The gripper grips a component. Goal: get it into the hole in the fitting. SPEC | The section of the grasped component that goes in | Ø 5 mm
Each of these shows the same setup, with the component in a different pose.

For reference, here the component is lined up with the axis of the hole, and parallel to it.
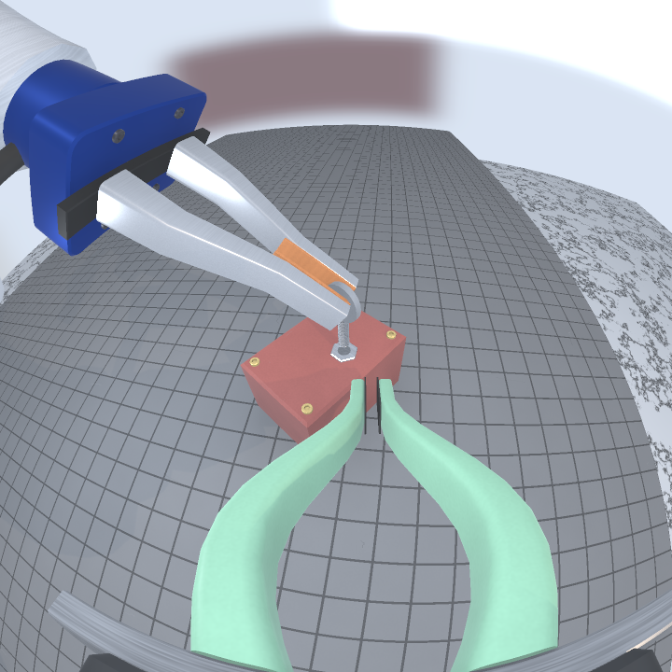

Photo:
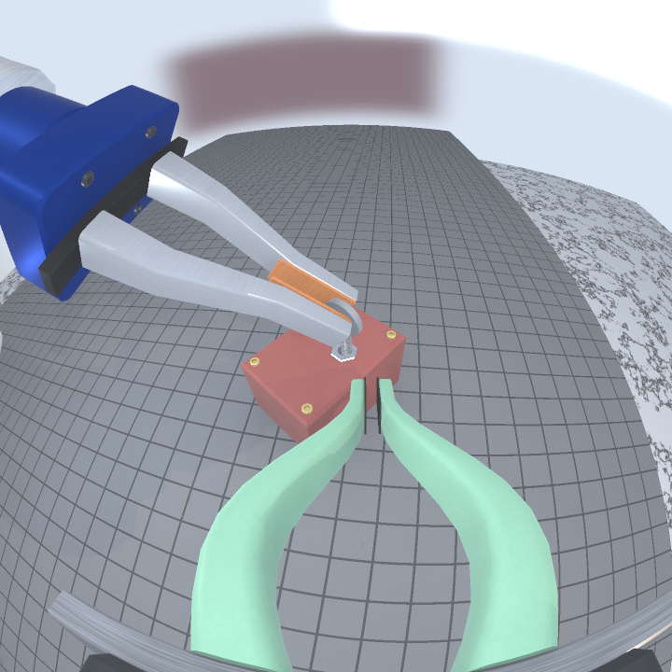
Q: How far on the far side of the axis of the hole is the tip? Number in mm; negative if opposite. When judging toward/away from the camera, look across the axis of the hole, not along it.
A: -1
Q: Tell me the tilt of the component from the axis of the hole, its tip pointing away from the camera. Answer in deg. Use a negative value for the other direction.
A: +8
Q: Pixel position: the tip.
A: (346, 351)
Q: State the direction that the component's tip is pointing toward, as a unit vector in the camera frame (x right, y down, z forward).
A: [0.08, 0.58, 0.81]
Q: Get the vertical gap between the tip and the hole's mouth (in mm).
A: 0 mm

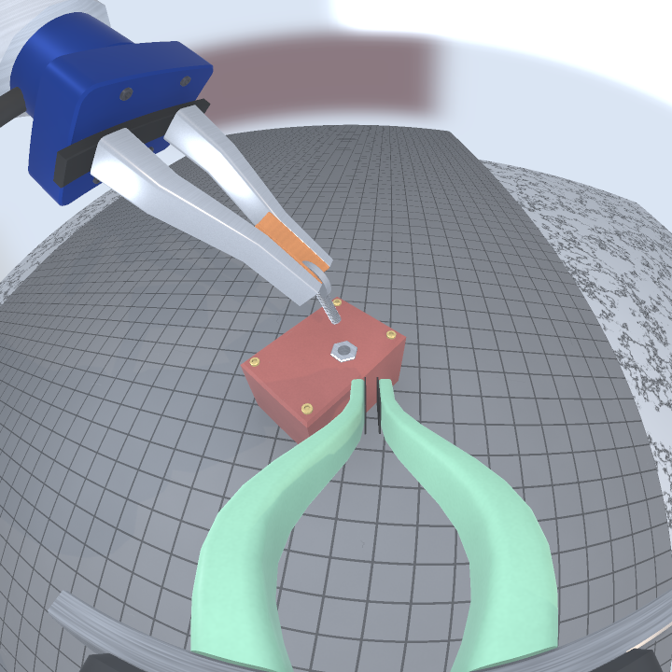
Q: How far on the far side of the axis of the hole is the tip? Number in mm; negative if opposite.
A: +10
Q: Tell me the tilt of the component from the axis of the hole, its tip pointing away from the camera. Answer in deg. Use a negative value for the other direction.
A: -4
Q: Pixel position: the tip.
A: (336, 320)
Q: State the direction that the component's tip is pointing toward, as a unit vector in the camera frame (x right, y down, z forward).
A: [0.39, 0.68, 0.62]
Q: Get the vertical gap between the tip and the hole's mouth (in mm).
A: 10 mm

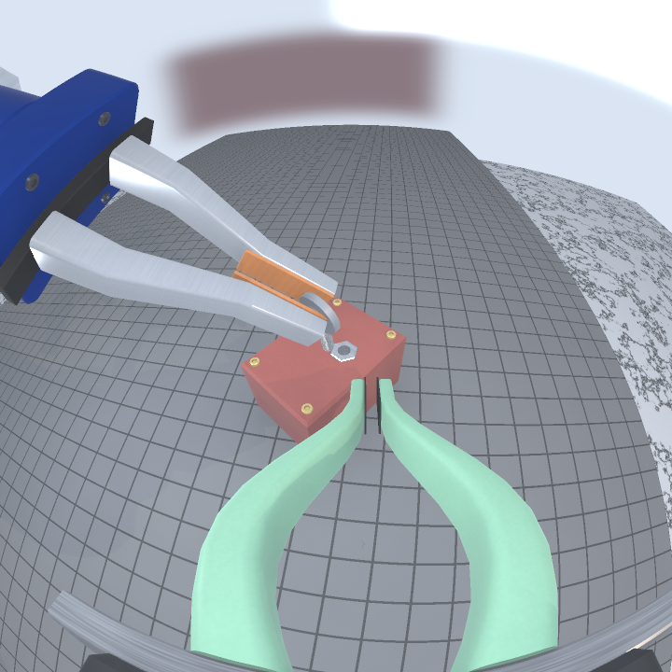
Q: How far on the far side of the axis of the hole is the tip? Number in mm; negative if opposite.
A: -7
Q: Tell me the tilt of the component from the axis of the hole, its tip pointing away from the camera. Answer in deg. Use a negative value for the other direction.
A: +13
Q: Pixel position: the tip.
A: (328, 346)
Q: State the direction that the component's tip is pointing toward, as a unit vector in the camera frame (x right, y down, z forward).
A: [0.11, 0.50, 0.86]
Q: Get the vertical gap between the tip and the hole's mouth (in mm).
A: 12 mm

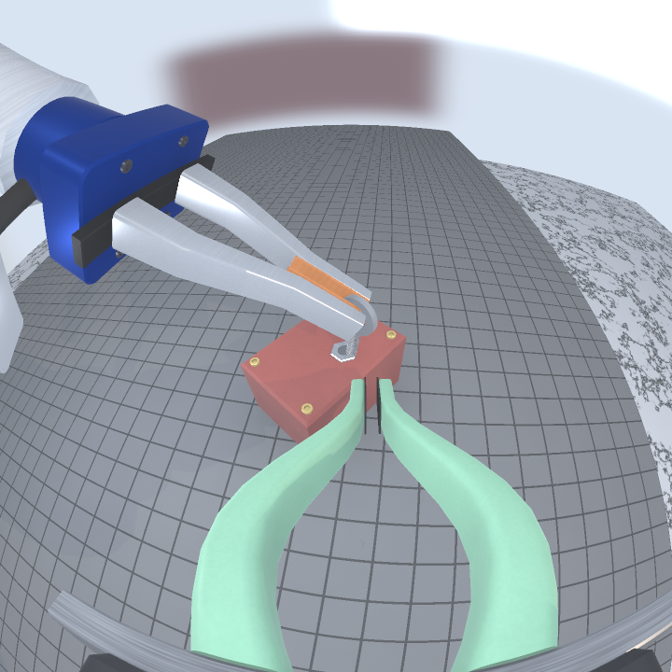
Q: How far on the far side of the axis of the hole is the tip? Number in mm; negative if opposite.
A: -1
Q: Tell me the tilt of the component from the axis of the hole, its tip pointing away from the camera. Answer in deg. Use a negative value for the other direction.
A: +4
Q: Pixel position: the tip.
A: (351, 351)
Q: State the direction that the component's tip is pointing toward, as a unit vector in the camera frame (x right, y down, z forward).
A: [-0.08, 0.63, 0.77]
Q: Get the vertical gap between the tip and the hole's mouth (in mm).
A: 0 mm

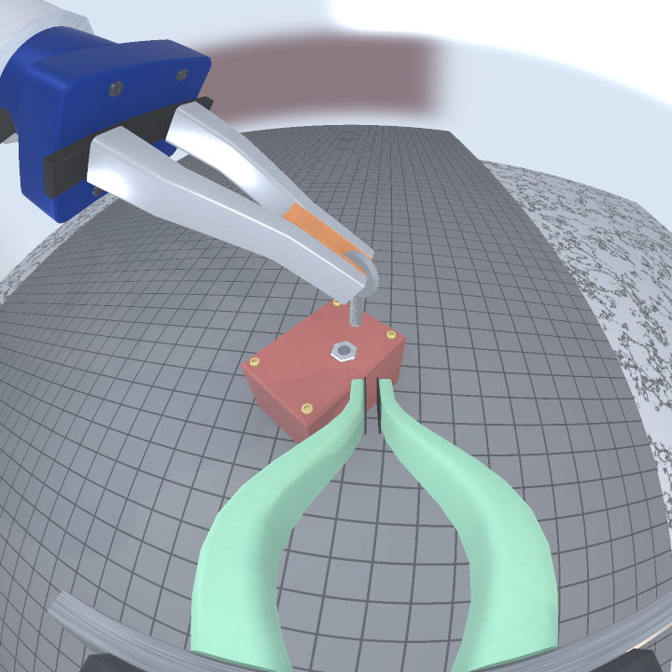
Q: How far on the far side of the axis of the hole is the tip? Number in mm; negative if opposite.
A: -3
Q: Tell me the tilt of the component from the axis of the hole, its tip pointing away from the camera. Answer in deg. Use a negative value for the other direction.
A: +1
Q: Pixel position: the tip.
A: (355, 323)
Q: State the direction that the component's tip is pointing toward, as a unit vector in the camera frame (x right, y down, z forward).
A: [0.01, 0.68, 0.74]
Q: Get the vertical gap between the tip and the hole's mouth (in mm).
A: 20 mm

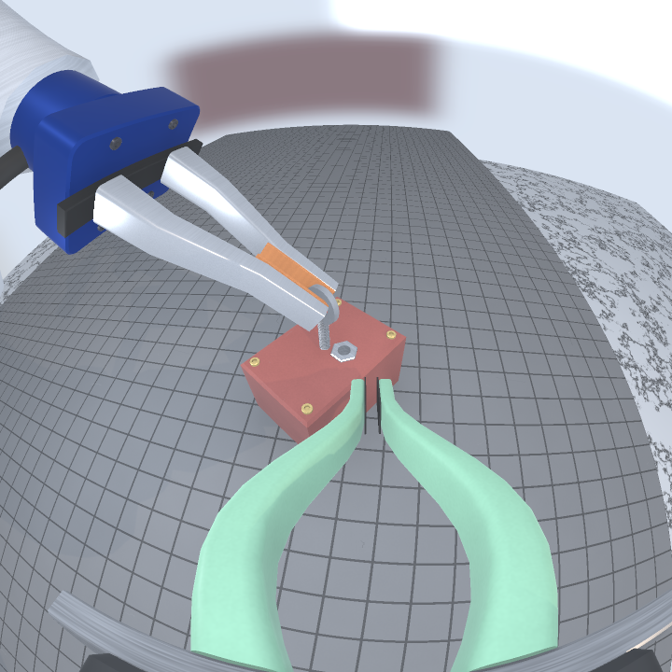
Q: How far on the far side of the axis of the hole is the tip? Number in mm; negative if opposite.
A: +2
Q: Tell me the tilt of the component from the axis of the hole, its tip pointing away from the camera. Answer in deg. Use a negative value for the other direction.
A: -3
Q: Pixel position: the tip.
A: (324, 346)
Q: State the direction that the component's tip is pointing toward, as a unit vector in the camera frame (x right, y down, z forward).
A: [0.03, 0.73, 0.69]
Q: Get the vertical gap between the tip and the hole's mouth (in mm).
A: 1 mm
